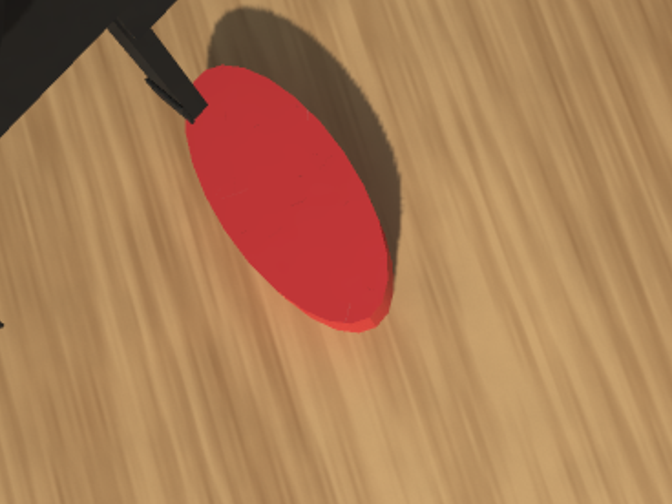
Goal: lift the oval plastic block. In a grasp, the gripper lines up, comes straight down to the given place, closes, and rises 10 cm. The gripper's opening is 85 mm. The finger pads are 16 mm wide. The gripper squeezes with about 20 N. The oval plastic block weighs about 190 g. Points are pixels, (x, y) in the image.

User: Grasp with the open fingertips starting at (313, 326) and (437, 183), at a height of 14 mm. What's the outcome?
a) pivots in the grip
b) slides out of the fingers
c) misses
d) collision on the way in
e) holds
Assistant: e
